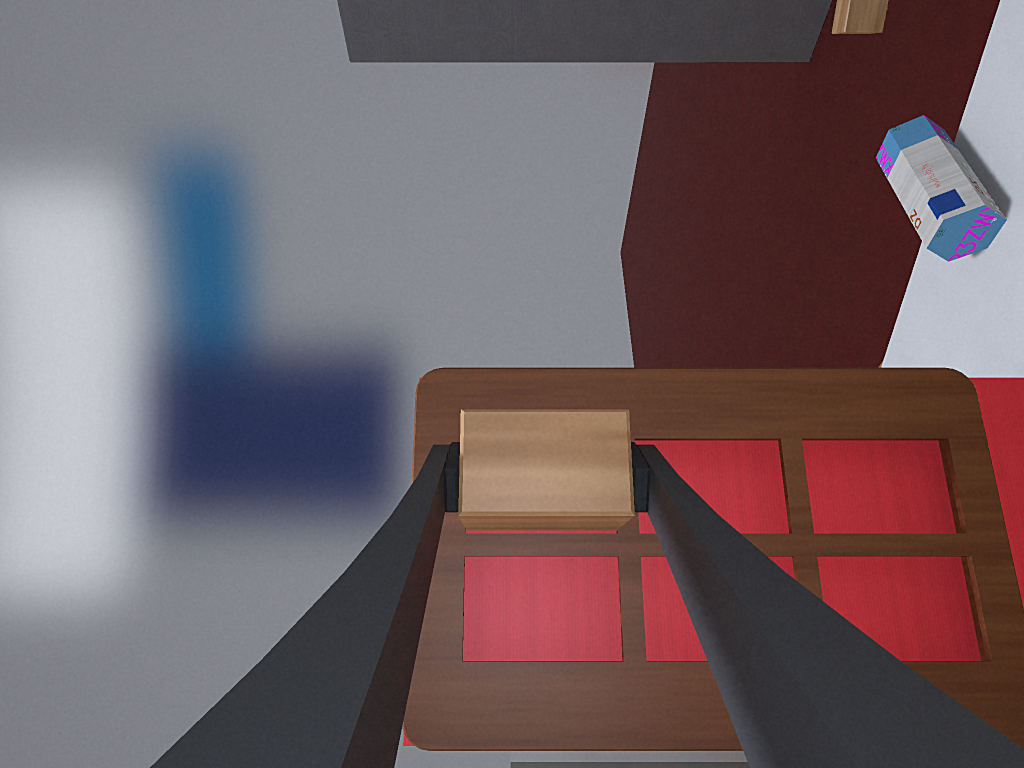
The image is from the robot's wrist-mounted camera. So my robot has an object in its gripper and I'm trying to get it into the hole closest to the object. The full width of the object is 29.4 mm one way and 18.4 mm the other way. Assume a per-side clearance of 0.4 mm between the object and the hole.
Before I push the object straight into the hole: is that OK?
Yes. It's lined up and straight, so guide it straight in.
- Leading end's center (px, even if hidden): (540, 484)
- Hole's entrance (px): (540, 485)
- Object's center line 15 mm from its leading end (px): (543, 469)
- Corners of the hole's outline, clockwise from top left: (466, 438), (613, 438), (617, 533), (464, 533)
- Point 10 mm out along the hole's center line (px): (542, 475)
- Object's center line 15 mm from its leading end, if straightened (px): (543, 469)
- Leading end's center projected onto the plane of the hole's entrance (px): (540, 484)
